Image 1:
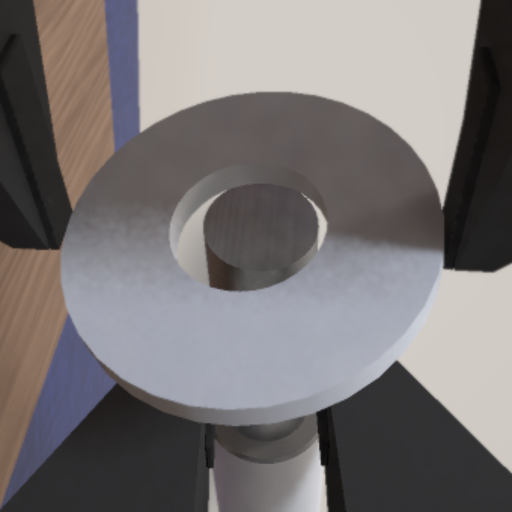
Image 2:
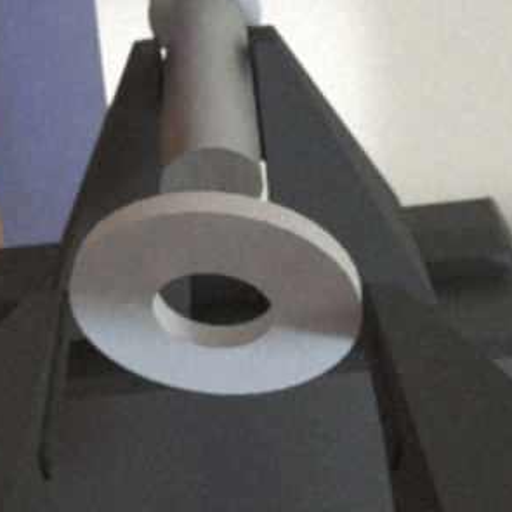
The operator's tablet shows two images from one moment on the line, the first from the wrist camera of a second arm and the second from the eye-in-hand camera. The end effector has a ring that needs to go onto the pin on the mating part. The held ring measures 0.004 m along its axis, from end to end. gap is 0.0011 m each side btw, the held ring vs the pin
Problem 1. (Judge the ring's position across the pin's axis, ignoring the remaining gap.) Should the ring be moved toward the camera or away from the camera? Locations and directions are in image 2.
toward the camera
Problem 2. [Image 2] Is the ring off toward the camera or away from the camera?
away from the camera
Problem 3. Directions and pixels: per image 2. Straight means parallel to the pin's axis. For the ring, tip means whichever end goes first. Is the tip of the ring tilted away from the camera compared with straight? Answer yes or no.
no
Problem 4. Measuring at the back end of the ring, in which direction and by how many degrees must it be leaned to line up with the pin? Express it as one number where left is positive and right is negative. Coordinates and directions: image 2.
-7°
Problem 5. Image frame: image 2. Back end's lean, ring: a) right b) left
b
